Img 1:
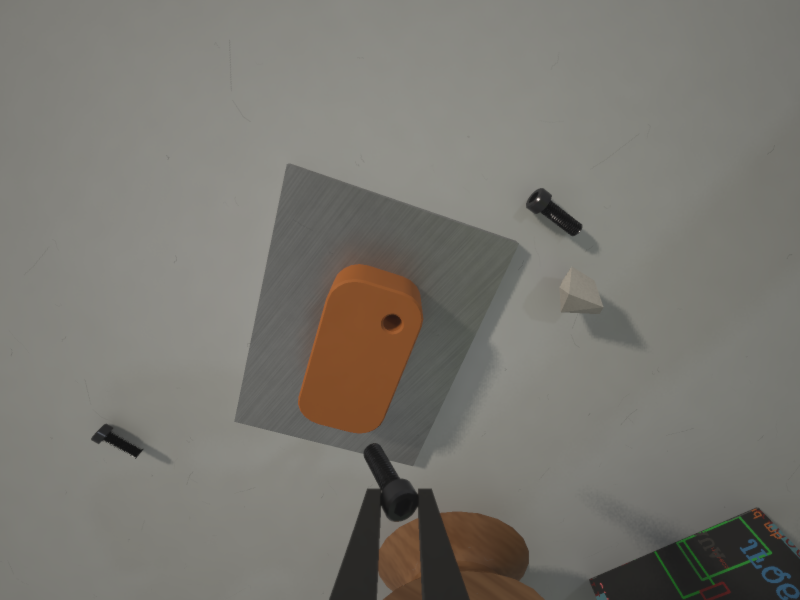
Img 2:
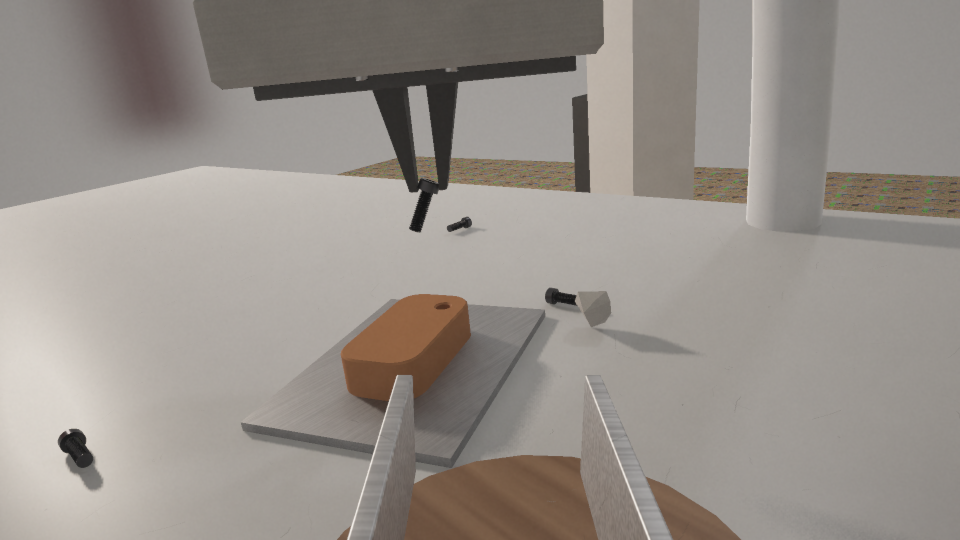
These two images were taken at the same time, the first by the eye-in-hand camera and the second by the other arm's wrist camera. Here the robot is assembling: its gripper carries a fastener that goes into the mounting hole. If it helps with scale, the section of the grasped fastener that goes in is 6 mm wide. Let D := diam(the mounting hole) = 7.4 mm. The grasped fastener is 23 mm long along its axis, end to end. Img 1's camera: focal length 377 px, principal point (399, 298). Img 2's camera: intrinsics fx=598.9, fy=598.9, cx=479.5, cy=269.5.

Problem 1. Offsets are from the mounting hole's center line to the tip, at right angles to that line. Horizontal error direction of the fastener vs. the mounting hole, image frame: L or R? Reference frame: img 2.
L
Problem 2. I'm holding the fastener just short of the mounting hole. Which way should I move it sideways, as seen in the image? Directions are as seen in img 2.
Right.
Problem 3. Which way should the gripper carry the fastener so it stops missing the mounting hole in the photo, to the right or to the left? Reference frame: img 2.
It should carry it to the right.
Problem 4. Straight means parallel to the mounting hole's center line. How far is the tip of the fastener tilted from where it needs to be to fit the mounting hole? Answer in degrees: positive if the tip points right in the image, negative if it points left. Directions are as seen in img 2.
-25°
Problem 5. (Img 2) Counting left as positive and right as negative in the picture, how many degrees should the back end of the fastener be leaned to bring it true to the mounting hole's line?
25°
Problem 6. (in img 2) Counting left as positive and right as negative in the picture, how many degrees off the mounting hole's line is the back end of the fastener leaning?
-25°
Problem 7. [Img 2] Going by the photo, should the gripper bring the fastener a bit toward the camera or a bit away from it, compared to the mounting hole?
A bit away from the camera, 18 mm.
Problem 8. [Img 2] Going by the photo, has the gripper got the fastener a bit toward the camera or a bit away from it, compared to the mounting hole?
A bit toward the camera, 18 mm.
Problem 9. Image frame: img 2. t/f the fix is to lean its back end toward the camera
true
